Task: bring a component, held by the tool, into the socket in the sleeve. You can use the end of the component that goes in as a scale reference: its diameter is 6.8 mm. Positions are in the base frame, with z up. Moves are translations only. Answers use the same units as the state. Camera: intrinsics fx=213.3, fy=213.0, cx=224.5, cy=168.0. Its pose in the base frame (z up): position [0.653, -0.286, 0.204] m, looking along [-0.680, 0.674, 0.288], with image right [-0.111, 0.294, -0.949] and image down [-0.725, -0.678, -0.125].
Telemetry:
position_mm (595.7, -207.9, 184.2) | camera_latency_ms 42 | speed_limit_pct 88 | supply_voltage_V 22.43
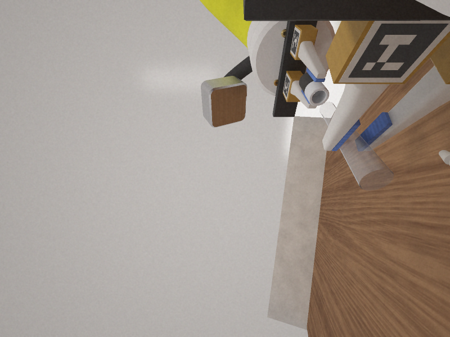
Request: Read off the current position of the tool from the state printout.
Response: (595.7, -207.9, 184.2)
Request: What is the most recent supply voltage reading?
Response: 22.43 V
